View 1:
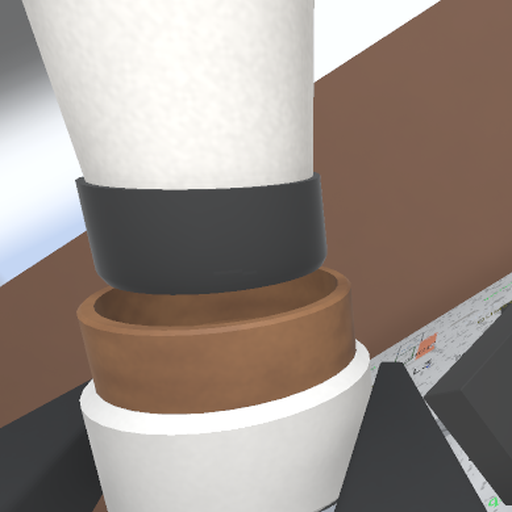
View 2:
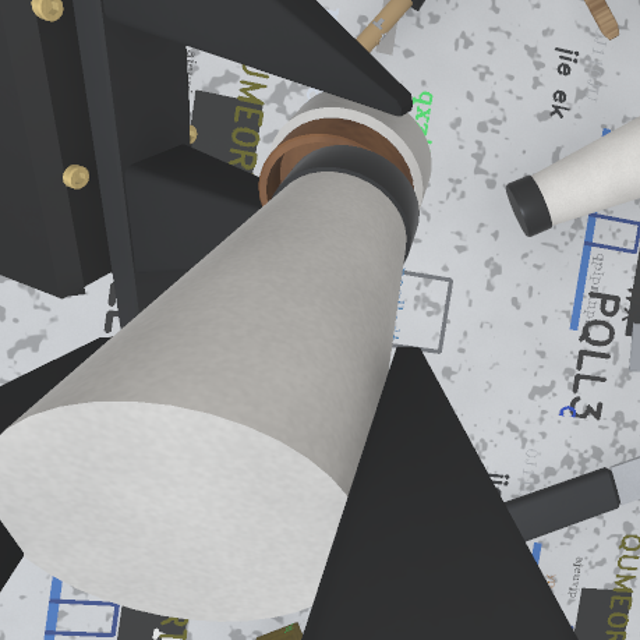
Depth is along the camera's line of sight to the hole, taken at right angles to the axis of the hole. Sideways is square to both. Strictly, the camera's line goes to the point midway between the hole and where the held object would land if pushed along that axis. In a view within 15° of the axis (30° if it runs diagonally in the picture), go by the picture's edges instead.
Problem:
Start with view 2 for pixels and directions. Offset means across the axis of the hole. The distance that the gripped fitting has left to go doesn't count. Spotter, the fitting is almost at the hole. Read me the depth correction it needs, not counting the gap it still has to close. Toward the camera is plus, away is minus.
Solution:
-3.2 mm

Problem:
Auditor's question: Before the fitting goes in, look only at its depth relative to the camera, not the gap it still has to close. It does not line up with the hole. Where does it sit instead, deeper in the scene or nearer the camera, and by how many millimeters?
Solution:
Nearer the camera, 3.2 mm

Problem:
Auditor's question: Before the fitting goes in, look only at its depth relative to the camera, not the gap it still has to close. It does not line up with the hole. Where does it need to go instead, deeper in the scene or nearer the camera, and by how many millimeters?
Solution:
Deeper in the scene, 3.2 mm

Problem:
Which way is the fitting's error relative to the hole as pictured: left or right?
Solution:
Right

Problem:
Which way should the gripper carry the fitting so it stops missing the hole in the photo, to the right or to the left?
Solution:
It should carry it to the left.
